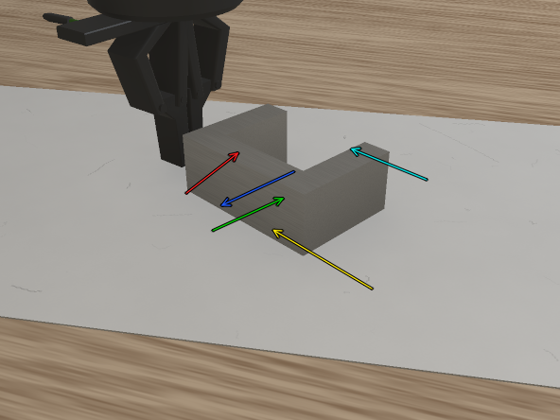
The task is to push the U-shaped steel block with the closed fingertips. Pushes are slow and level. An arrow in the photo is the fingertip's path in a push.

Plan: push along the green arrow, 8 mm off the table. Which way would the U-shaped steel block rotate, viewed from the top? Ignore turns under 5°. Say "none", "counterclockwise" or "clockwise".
counterclockwise
